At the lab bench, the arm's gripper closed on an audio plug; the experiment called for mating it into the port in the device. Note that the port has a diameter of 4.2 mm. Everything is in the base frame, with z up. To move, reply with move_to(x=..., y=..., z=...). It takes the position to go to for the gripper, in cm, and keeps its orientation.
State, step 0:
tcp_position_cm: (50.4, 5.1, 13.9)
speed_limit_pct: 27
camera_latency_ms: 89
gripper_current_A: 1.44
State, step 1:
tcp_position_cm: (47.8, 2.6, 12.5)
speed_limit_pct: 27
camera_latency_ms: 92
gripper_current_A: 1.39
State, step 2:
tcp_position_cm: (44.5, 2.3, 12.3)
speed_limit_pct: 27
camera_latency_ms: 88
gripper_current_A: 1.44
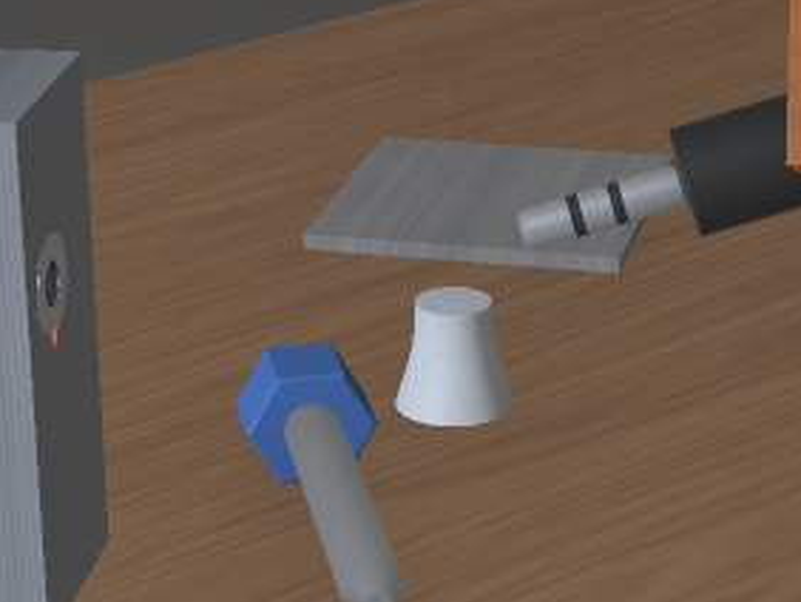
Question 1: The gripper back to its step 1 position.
move_to(x=47.8, y=2.6, z=12.5)
